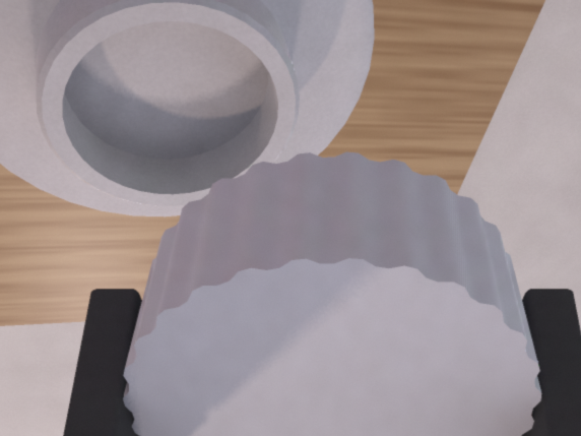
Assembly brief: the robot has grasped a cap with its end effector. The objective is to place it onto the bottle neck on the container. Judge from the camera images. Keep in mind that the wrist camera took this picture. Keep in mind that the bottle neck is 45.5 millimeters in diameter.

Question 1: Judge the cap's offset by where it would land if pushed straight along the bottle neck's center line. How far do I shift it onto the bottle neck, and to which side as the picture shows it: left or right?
18 mm to the left
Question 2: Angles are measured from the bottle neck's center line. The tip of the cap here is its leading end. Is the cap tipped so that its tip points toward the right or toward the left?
Its tip points toward the right.
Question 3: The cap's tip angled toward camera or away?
away
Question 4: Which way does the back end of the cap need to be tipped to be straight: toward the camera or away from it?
The back end needs to be tipped away from the camera.
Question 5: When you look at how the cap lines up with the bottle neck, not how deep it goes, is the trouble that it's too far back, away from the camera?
Yes
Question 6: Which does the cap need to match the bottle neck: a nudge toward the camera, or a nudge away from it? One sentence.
It needs a nudge toward the camera.
